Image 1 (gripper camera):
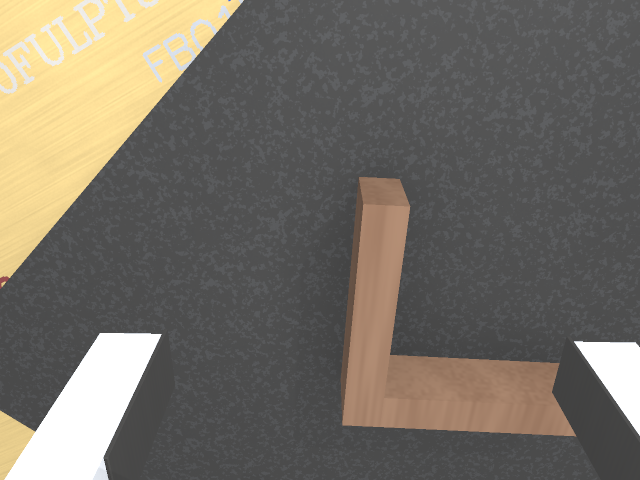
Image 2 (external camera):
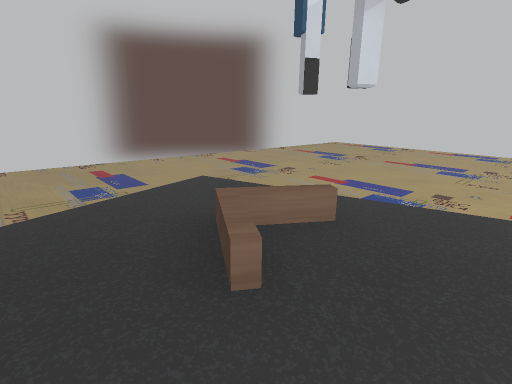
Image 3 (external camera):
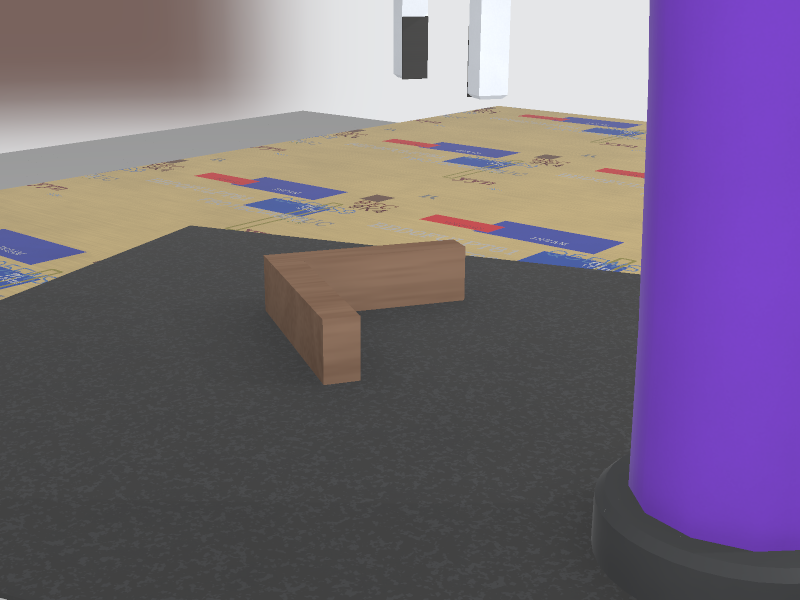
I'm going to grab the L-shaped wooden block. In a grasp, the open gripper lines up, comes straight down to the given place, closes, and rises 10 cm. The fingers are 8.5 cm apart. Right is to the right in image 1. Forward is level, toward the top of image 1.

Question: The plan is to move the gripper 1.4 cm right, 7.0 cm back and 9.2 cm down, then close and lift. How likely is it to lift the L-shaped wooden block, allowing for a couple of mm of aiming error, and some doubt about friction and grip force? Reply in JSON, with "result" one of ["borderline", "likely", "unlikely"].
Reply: {"result": "likely"}

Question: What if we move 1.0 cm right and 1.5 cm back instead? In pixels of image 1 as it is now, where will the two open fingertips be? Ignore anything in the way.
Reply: [221, 410] and [587, 416]

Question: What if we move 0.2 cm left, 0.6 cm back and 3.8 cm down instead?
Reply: [202, 291] and [494, 297]

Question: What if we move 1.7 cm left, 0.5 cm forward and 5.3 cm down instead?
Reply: [159, 234] and [436, 239]

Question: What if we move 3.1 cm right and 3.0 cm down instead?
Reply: [315, 287] and [629, 293]
